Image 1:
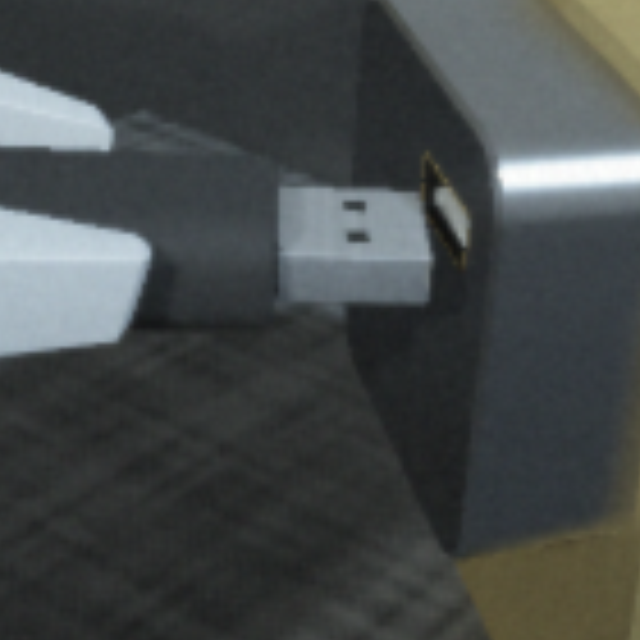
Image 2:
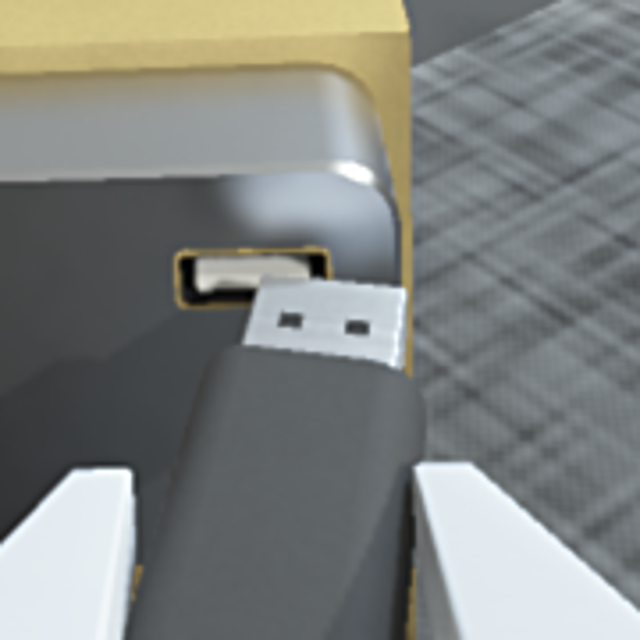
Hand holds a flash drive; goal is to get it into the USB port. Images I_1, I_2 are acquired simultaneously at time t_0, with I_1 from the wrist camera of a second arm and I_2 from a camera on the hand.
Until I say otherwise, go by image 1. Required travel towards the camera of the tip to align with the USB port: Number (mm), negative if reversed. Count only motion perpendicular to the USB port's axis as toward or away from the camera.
-6.0
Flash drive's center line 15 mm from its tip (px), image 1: (236, 241)
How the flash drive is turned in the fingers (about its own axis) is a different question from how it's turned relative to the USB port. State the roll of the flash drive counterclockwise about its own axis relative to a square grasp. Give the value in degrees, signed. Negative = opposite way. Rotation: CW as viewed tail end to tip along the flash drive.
0
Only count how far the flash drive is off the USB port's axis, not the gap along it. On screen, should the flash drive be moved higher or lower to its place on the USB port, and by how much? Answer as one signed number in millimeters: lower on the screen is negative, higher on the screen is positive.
+2.9 mm
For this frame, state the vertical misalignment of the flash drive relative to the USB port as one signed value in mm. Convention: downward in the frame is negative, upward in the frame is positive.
-2.9 mm
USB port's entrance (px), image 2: (252, 278)
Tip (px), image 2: (333, 302)
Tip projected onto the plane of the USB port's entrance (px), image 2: (330, 272)
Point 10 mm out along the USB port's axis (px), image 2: (256, 359)
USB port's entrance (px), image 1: (444, 211)
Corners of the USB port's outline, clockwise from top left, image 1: (425, 153), (468, 218), (463, 271), (421, 204)
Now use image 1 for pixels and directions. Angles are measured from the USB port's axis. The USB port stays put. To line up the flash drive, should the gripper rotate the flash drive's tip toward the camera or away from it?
Rotate the tip 10° away from the camera.
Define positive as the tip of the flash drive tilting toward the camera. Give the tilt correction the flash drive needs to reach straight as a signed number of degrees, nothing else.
-10
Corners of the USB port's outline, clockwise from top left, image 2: (177, 255), (326, 251), (328, 301), (181, 305)
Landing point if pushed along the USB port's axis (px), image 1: (467, 242)
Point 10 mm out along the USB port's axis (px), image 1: (331, 219)
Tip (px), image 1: (423, 246)
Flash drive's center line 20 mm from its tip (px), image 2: (297, 482)
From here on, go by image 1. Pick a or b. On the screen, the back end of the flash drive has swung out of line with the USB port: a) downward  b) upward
b
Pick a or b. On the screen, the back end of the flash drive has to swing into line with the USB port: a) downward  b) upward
a
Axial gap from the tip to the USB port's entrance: 3.8 mm
